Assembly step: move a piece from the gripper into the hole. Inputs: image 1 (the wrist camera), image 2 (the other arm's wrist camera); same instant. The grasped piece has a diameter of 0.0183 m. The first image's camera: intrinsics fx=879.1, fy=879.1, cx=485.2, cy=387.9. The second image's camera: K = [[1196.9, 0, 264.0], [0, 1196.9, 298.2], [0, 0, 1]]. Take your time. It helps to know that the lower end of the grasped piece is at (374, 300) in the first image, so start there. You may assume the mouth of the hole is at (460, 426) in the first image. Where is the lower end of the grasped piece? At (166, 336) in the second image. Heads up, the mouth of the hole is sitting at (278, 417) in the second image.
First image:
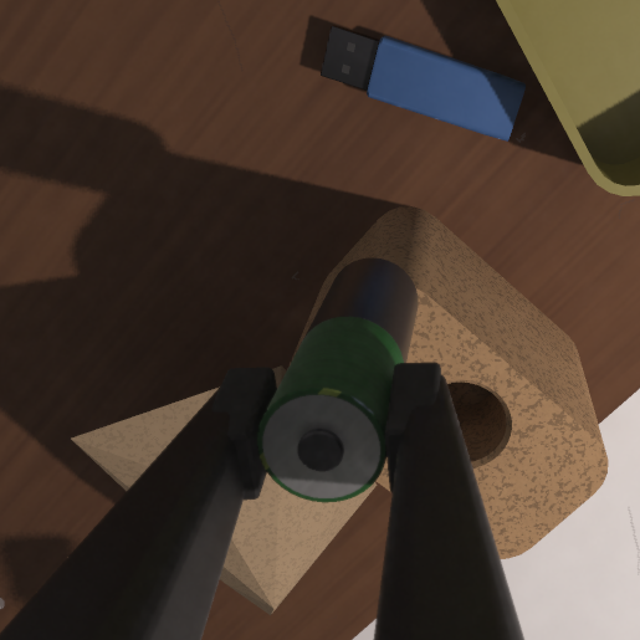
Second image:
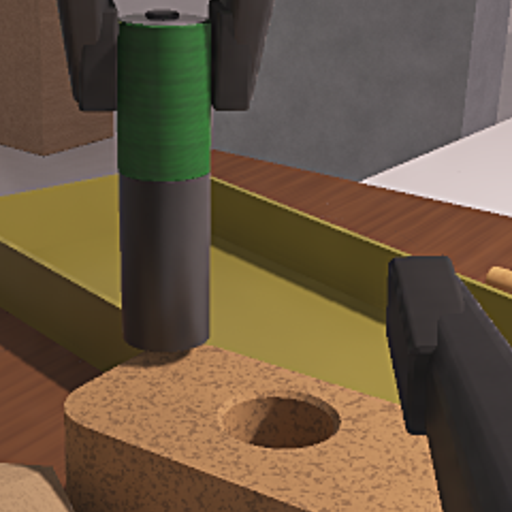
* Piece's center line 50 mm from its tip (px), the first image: (337, 402)
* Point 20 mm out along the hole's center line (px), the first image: (460, 473)
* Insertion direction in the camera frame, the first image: [-0.02, -0.45, 0.89]
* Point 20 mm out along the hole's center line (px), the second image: (284, 320)
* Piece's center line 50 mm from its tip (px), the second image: (163, 97)
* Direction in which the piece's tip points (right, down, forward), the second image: [-0.02, 0.94, 0.35]
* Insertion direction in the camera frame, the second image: [-0.05, 0.92, 0.39]
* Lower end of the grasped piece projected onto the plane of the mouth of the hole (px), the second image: (166, 349)
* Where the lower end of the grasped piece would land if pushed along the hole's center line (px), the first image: (375, 295)
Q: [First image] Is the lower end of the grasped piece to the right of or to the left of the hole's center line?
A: Left
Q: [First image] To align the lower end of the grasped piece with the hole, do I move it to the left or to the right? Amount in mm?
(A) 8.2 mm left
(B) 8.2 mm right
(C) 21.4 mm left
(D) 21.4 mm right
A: D
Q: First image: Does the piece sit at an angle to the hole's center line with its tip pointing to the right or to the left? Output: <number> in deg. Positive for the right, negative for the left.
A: 1
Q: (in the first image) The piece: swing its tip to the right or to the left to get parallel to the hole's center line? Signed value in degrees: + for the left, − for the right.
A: 1
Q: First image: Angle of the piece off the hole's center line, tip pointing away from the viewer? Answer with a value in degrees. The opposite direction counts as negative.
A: 2
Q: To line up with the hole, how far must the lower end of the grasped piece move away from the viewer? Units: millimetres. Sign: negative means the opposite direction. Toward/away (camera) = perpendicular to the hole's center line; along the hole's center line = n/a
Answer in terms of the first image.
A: 29.3
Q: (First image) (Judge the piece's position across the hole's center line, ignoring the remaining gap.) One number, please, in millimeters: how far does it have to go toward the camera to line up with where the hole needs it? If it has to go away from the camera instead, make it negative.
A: -29.3 mm
